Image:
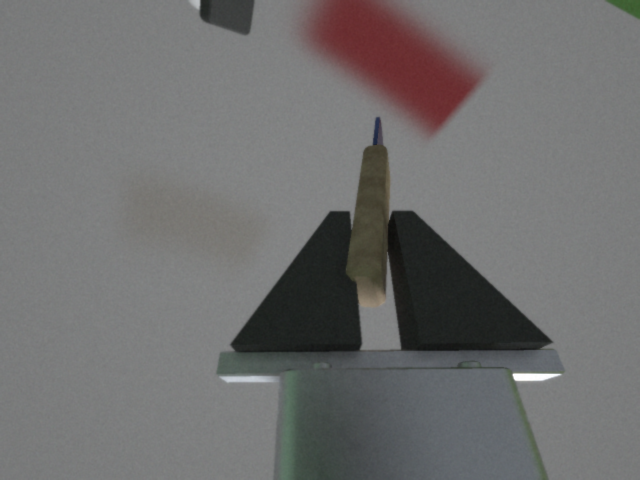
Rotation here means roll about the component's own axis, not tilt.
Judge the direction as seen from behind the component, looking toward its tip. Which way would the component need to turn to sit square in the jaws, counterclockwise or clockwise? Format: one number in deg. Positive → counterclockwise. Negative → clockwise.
-15

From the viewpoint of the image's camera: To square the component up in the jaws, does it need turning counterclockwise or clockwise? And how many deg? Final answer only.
clockwise, 15 degrees

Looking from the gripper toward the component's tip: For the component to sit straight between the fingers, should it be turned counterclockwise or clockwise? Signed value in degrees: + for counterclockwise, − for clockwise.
-15

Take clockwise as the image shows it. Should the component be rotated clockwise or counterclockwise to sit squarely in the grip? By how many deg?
clockwise, 15 degrees
